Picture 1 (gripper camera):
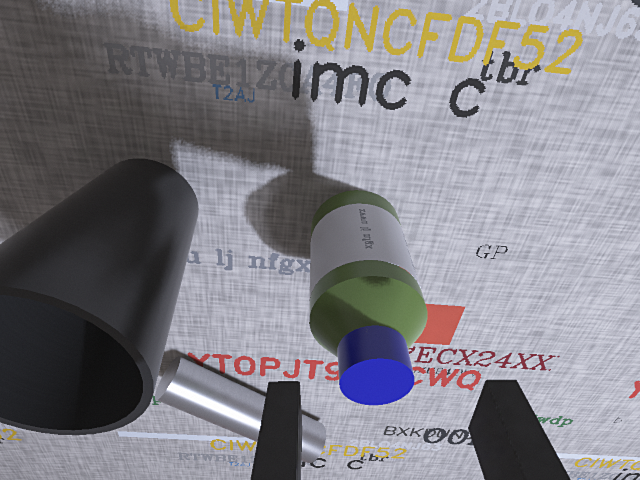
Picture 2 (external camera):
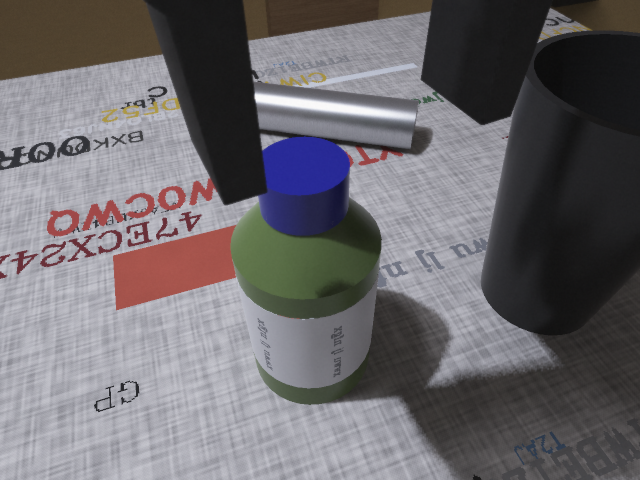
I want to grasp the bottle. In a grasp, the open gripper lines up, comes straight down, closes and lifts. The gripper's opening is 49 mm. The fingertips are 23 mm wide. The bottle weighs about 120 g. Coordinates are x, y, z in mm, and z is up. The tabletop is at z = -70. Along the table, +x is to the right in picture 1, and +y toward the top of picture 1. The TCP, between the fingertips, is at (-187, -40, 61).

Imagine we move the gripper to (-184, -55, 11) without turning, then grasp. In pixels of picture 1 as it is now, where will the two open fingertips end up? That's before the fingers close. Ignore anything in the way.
(314, 318) and (435, 317)

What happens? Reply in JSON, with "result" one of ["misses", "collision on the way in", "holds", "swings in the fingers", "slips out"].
{"result": "holds"}

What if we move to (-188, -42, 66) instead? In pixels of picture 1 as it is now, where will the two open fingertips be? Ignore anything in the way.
(300, 430) and (479, 429)

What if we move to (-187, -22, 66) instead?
(298, 380) and (498, 379)
